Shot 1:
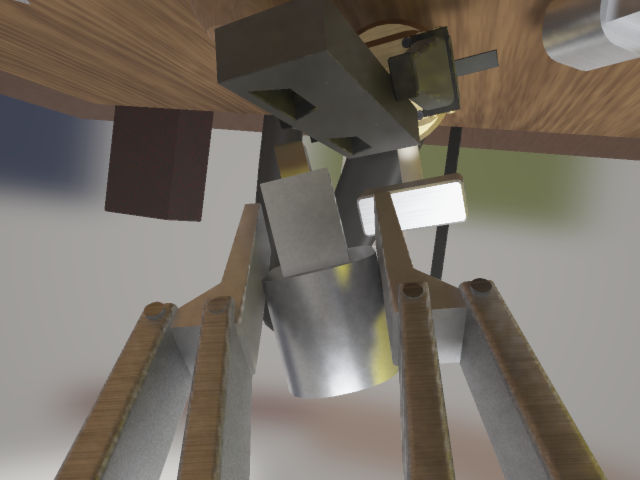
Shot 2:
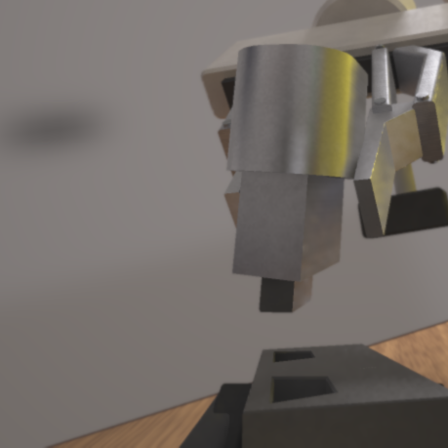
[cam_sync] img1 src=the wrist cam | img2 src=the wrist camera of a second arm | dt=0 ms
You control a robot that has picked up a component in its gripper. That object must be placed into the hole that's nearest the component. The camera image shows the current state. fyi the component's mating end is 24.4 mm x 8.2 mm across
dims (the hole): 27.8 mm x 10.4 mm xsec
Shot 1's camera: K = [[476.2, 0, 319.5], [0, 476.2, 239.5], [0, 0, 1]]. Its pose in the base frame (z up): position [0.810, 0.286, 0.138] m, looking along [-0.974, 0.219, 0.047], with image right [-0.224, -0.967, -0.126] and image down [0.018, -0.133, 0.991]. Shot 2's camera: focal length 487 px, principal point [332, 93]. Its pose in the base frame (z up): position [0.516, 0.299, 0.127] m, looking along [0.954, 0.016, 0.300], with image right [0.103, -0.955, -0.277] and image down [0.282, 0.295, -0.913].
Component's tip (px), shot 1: [291, 146]
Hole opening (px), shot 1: [288, 103]
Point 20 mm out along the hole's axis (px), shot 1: [293, 166]
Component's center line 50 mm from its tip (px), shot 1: [329, 300]
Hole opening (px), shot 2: [293, 355]
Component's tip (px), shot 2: [288, 304]
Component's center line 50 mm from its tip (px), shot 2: [301, 132]
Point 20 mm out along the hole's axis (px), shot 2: [292, 279]
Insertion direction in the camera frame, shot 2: [0.04, 0.92, -0.39]
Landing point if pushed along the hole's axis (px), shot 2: [289, 356]
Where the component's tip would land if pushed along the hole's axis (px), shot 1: [288, 106]
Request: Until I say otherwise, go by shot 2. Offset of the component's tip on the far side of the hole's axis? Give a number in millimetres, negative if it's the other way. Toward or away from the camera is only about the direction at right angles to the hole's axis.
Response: -2
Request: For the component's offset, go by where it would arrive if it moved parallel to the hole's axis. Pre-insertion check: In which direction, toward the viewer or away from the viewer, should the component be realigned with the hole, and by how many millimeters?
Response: Away from the viewer, 2 mm
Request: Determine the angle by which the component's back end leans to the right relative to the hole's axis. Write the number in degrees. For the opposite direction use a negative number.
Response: 5
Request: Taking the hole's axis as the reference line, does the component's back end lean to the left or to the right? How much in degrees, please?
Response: Right, 5 degrees
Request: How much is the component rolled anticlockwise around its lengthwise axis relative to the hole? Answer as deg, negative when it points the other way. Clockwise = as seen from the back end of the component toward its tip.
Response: -21
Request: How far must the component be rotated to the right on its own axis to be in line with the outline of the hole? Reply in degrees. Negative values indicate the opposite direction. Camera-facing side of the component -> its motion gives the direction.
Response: 21
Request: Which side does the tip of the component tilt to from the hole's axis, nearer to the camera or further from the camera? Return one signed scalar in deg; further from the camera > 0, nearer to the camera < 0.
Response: 12
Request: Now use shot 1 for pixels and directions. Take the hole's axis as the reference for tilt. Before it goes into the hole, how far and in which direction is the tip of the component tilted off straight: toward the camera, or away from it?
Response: 9° toward the camera
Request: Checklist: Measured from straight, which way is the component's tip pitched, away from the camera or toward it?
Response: The tip is pitched 9° toward the camera.
